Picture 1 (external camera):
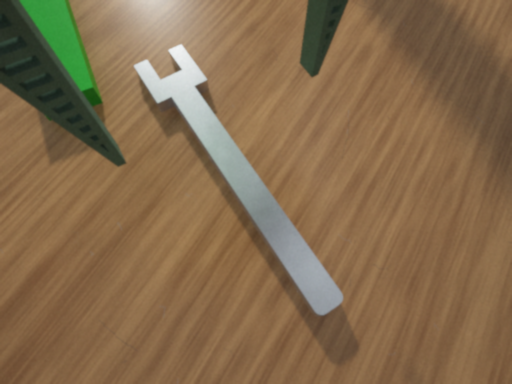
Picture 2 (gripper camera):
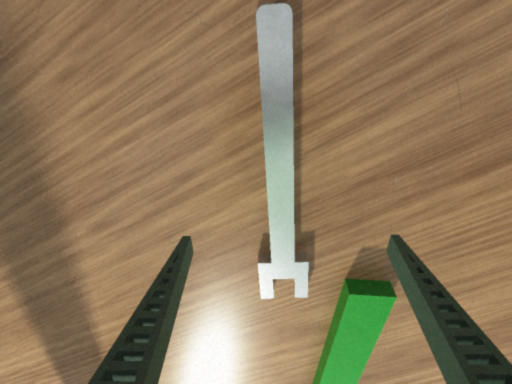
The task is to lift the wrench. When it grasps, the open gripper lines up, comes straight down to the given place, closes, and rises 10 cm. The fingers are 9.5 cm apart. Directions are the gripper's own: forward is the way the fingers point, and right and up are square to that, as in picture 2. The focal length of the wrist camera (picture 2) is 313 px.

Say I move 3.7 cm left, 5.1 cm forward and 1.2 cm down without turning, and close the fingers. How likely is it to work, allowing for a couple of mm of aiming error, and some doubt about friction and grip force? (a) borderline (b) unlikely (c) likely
a

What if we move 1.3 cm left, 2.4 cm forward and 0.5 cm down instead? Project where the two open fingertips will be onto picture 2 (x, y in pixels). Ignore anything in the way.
(179, 222) and (349, 221)

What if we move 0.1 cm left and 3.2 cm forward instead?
(201, 207) and (368, 205)

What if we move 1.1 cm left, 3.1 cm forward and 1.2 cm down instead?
(187, 224) and (347, 223)

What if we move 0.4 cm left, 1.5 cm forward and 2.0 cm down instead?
(195, 253) and (364, 252)

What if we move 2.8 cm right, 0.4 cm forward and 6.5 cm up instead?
(242, 111) and (493, 106)

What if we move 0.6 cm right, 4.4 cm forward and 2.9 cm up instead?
(210, 151) and (382, 148)

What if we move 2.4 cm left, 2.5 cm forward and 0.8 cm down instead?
(162, 226) and (328, 225)
